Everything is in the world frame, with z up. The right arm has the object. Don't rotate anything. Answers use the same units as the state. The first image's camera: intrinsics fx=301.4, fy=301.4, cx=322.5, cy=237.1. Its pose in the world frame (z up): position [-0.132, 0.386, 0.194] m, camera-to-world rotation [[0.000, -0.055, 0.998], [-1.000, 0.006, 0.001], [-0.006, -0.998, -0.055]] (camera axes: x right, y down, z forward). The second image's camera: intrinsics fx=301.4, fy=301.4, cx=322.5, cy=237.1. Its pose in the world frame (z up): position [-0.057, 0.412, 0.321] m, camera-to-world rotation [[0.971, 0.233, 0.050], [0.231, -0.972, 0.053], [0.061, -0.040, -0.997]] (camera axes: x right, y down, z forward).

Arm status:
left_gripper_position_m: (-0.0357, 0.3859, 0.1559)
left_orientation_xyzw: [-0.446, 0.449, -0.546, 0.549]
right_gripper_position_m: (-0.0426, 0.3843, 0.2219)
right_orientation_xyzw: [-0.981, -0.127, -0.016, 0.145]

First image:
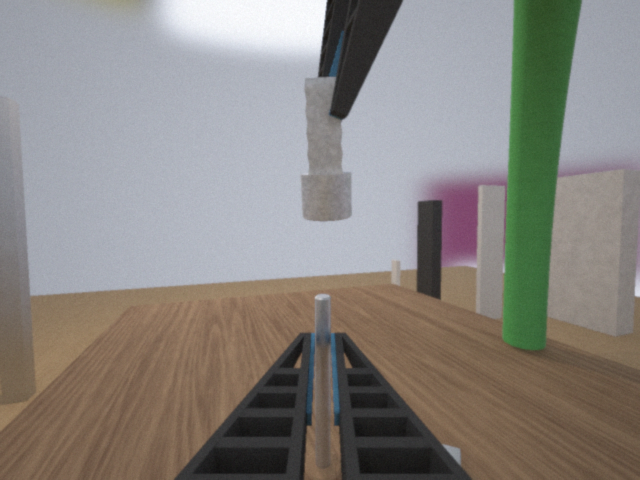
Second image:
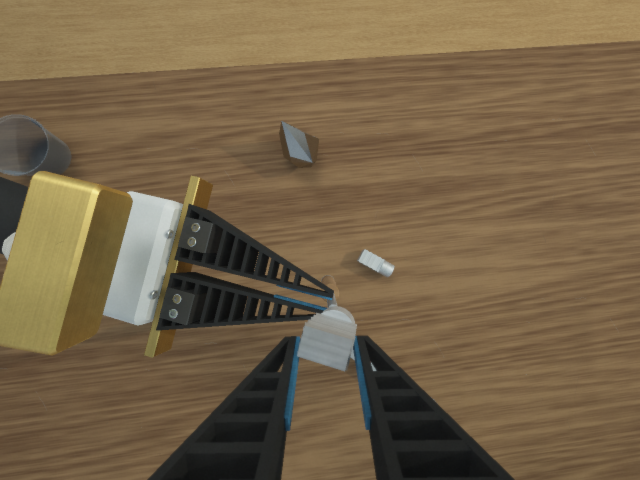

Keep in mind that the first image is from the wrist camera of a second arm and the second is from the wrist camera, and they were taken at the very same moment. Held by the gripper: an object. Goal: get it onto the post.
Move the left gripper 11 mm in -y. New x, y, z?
(-0.0357, 0.3749, 0.1559)

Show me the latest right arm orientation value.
[-0.981, -0.127, -0.016, 0.145]
